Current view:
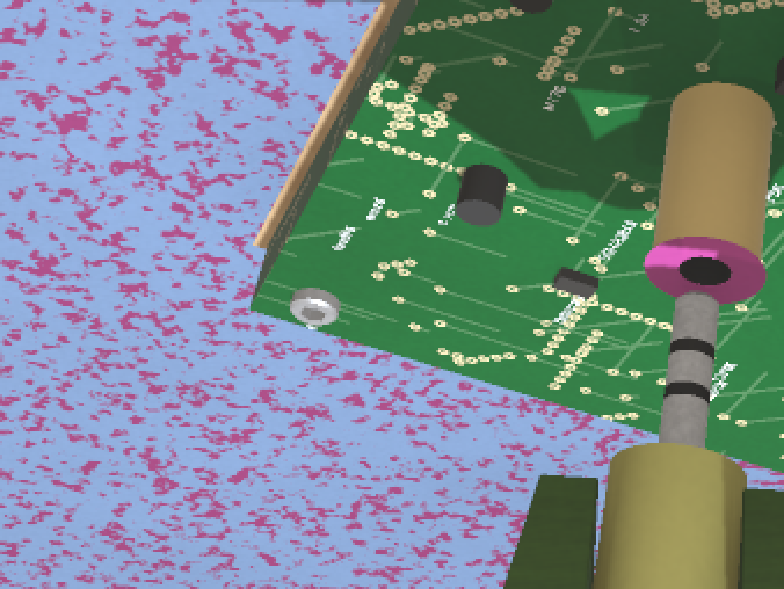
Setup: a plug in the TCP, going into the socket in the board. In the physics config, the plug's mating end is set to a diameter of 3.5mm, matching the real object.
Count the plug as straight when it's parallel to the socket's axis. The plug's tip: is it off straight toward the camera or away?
Toward, by 4°.
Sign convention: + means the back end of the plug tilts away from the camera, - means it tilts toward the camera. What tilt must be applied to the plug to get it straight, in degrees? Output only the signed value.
-4
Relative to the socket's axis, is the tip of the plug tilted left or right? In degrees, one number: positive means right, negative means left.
0
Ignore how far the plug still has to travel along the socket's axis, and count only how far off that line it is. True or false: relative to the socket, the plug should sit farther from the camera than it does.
False
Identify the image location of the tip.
(698, 298)
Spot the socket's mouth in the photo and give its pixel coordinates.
(705, 270)
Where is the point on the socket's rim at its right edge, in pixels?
(731, 274)
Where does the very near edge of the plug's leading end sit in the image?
(699, 291)
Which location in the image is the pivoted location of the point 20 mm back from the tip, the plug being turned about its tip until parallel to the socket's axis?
(670, 546)
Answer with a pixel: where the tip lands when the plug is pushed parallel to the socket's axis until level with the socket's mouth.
(699, 286)
